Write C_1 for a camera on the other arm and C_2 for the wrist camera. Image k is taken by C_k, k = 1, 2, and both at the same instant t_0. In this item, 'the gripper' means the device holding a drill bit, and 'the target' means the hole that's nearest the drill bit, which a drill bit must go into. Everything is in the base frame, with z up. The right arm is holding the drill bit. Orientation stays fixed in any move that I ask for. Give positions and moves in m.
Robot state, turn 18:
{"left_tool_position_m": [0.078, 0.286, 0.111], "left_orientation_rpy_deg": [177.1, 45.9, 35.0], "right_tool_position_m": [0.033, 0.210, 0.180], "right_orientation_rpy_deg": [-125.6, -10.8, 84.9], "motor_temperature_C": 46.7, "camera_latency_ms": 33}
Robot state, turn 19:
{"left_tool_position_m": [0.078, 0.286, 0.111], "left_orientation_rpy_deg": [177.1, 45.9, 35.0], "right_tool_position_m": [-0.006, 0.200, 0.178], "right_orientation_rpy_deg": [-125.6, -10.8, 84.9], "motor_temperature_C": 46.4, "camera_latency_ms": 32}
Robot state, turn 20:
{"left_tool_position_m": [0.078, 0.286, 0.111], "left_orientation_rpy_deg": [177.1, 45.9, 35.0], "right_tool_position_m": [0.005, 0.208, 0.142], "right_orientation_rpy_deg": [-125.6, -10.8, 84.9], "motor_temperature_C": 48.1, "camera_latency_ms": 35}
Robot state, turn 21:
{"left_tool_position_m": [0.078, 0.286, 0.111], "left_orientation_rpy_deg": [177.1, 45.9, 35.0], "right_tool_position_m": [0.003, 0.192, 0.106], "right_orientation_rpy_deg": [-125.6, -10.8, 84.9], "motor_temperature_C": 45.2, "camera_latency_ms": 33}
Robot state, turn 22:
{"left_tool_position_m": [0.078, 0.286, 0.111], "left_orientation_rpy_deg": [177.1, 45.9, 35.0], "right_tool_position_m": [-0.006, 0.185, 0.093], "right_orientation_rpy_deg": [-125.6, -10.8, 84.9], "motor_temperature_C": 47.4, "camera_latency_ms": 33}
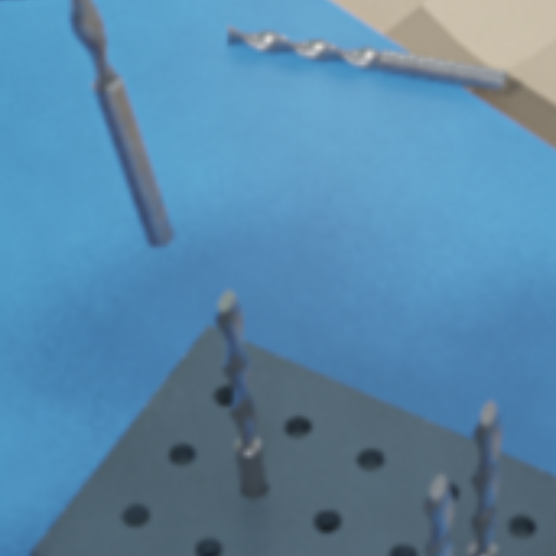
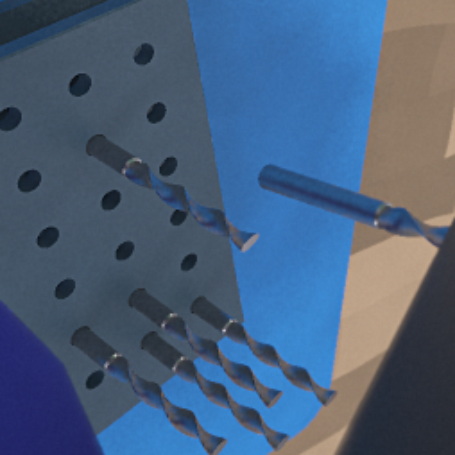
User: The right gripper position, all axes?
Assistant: [-0.006, 0.185, 0.093]
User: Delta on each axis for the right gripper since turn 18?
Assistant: [-0.039, -0.025, -0.087]
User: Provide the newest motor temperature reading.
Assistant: 47.4 C
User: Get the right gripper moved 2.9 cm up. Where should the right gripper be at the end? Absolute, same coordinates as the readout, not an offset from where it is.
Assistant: [-0.006, 0.185, 0.122]
